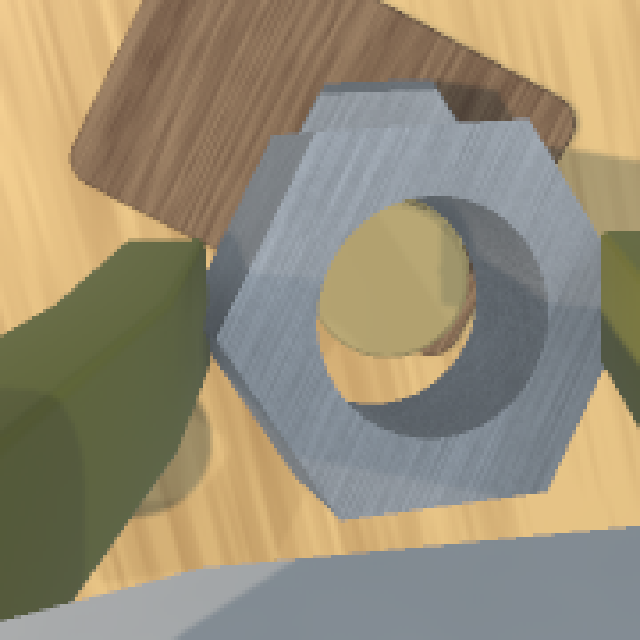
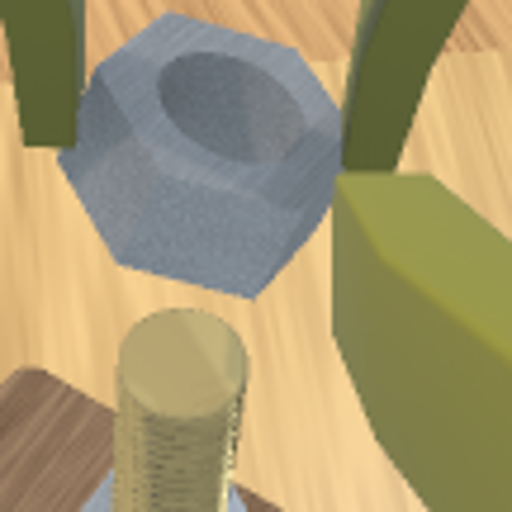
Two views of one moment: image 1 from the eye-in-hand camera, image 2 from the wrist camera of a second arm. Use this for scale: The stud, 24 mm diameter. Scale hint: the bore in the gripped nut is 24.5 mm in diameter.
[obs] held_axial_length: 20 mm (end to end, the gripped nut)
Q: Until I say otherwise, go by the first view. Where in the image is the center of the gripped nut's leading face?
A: (376, 298)
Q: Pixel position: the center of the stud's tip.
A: (387, 282)
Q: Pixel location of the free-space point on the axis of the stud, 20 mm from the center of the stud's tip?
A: (390, 321)
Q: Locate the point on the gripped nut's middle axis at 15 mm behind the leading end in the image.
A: (418, 312)
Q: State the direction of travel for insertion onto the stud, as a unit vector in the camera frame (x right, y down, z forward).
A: [0.01, -0.22, 0.97]
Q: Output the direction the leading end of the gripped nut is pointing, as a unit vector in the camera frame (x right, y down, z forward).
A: [-0.27, -0.06, 0.96]
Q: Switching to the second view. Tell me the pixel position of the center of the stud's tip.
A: (183, 360)
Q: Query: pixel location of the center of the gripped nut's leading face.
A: (187, 197)
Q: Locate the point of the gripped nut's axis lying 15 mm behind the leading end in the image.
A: (220, 131)
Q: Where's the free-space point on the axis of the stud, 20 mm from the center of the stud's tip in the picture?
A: (189, 295)
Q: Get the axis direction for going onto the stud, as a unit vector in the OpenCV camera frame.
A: [-0.01, 0.62, 0.79]
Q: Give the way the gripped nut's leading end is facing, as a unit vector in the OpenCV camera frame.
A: [-0.31, 0.68, 0.67]
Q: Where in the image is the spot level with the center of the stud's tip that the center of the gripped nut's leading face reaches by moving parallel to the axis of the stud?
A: (176, 324)
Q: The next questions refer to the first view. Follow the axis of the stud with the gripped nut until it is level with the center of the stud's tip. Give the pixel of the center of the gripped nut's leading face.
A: (375, 230)
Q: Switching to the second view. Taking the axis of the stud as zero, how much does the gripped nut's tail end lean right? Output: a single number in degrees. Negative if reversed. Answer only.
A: 16
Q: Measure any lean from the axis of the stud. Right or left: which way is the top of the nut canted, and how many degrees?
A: Right, 16 degrees
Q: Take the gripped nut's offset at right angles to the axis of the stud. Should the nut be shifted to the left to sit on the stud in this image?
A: No
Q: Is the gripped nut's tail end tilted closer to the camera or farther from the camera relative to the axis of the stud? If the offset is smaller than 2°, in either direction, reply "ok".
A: Farther
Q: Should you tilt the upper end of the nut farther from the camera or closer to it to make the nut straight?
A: closer
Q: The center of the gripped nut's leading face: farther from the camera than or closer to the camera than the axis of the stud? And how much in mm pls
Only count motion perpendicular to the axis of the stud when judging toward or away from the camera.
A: 8 mm farther
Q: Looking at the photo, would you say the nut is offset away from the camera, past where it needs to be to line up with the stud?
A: Yes
